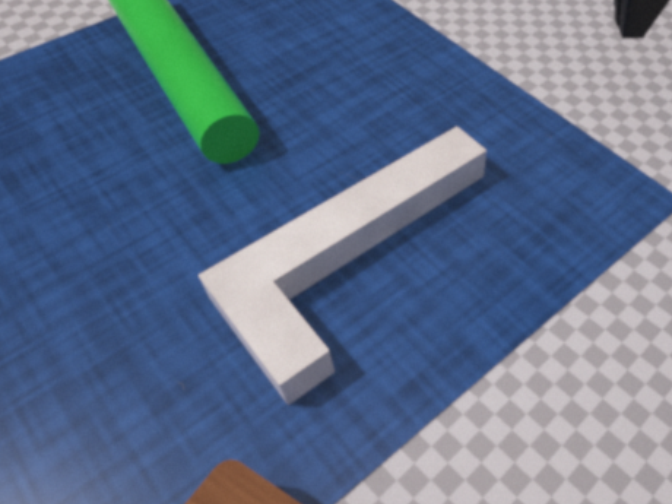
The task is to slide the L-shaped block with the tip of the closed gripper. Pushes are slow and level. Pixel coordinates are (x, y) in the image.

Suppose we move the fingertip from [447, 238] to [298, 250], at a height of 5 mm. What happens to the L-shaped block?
It slides, and turns counterclockwise by about 25° (seen from above).
